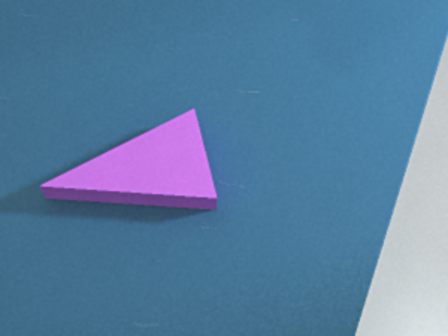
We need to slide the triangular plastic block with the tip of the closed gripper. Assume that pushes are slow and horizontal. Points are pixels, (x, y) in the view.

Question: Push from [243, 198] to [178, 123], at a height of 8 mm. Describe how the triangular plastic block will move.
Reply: It slides, and turns counterclockwise by about 15° (seen from above).
